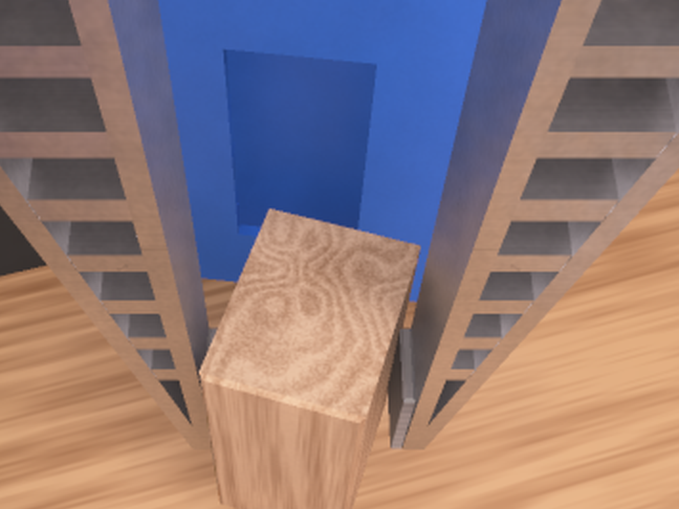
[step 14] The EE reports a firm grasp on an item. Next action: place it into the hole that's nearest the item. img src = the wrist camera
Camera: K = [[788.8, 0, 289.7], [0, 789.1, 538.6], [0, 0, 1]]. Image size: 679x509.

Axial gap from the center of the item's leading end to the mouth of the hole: 28.7 mm
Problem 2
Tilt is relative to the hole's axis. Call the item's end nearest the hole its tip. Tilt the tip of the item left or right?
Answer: Left
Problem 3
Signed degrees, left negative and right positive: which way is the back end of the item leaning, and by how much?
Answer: -10°
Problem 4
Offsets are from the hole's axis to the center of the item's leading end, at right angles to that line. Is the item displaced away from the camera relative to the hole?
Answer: Yes
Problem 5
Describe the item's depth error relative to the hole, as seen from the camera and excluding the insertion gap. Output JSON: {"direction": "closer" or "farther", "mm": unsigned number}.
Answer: {"direction": "farther", "mm": 4.1}
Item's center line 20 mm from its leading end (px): (304,402)
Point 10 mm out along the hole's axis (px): (291,202)
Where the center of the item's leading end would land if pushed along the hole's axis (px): (353,187)
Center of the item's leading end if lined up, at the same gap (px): (276,287)
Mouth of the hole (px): (298,160)
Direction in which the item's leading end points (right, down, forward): [0.30, -0.87, 0.38]
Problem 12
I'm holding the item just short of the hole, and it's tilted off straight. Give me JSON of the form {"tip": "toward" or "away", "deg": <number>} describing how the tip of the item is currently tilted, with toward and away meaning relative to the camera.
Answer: {"tip": "away", "deg": 2}
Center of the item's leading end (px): (336,311)
